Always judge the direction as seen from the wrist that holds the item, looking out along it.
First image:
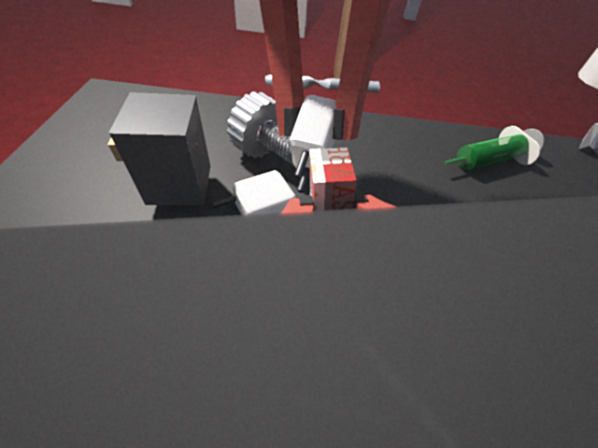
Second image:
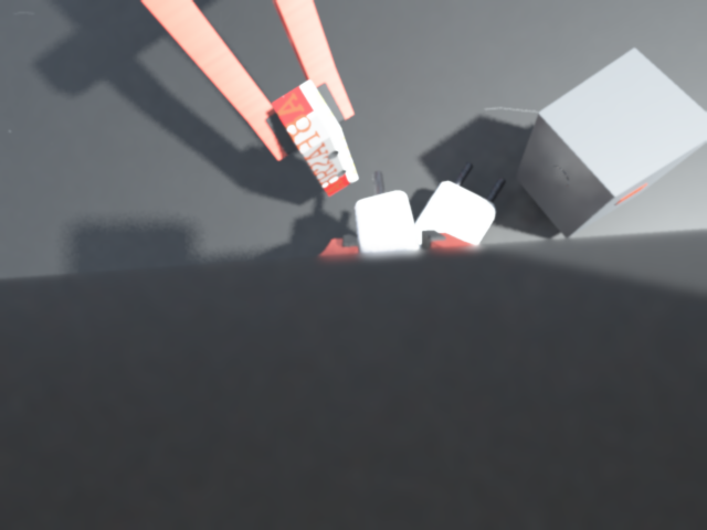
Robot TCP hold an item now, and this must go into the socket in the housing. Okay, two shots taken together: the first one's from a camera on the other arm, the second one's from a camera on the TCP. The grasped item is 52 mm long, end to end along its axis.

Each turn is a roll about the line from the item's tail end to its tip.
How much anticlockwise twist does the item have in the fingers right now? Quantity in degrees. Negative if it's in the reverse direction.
15

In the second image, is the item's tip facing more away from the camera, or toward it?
Away
